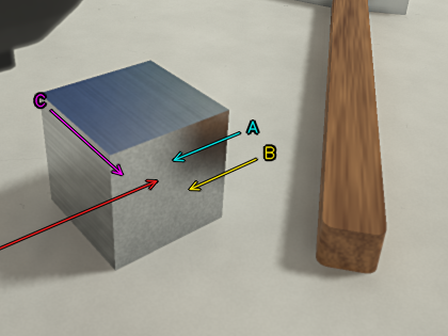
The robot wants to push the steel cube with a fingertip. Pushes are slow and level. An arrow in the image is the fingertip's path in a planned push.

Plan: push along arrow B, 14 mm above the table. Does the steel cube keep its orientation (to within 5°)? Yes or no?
No
